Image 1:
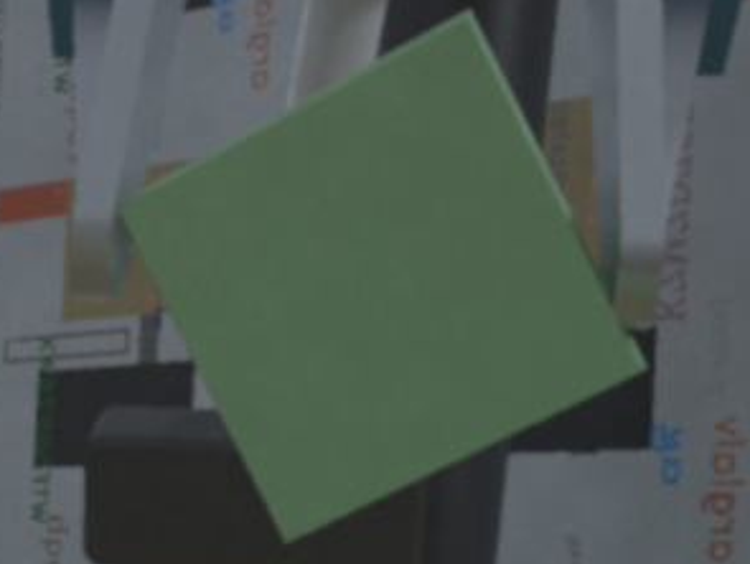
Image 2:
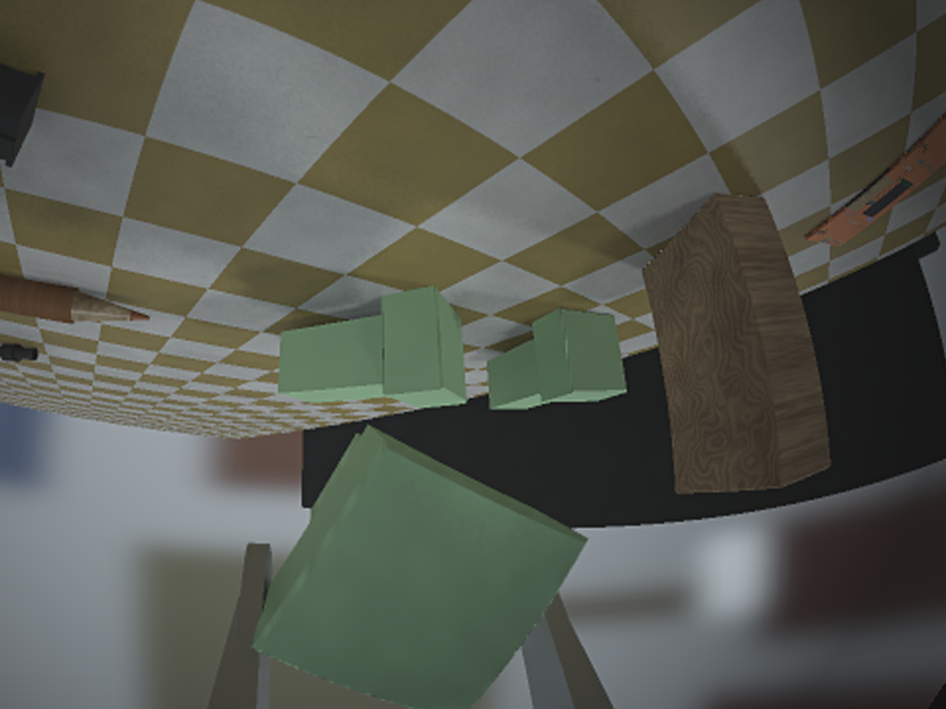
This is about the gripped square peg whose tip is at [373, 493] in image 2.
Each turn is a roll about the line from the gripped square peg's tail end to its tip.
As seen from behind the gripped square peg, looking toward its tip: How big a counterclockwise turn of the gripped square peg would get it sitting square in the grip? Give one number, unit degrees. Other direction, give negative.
31
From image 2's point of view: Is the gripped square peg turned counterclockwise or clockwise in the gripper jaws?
Clockwise
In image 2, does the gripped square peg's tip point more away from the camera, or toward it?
Away
